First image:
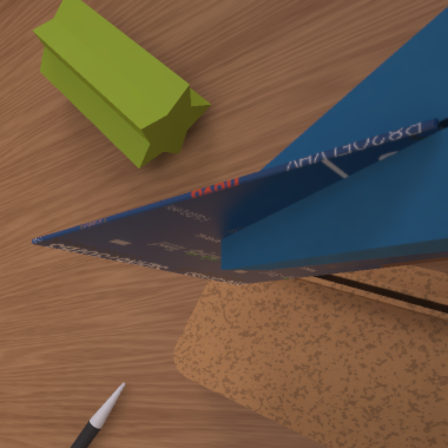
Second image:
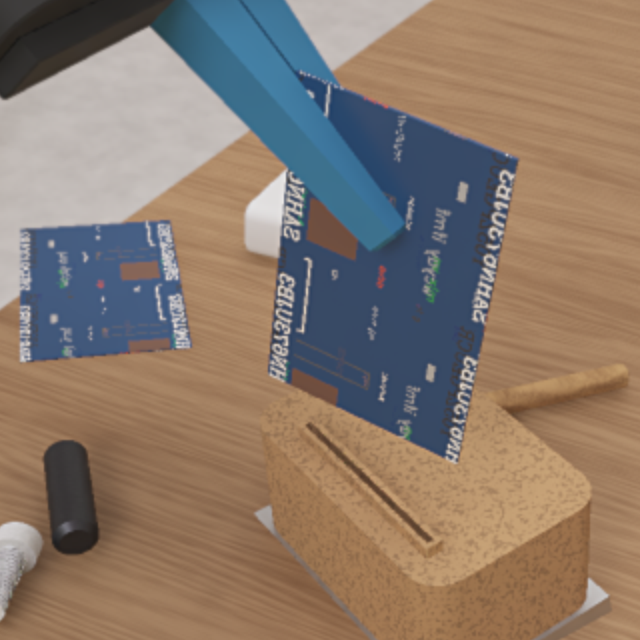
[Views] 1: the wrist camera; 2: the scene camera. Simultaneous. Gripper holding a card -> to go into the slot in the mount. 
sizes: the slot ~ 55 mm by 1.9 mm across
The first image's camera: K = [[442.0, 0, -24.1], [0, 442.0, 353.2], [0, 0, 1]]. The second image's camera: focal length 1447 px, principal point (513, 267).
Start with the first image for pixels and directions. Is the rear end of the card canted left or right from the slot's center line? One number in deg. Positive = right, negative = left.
-9
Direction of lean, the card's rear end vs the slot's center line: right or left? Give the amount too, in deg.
Left, 9 degrees
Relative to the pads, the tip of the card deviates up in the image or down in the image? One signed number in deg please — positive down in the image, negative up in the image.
0
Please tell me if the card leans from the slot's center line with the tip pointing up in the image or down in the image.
Up
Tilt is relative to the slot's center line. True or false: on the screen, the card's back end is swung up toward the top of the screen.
False
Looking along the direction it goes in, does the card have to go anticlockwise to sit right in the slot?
No
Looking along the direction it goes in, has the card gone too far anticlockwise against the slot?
Yes
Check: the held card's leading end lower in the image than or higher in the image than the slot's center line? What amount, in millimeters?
Lower, 0.1 mm
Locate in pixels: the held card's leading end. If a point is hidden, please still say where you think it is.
(349, 270)
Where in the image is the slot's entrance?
(355, 284)
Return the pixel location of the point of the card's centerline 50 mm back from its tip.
(268, 240)
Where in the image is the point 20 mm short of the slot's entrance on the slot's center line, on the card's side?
(348, 270)
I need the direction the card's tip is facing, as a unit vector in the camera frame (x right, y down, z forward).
[0.81, 0.00, 0.59]
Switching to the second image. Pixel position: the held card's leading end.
(361, 417)
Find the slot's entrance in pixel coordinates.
(366, 479)
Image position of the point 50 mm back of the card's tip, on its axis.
(385, 251)
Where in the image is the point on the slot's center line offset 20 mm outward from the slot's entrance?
(361, 419)
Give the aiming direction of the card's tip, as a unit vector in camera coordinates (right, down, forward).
[-0.17, 0.81, 0.57]
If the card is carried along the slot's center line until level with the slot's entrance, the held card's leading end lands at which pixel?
(365, 478)
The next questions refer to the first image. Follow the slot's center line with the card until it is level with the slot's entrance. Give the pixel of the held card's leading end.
(356, 284)
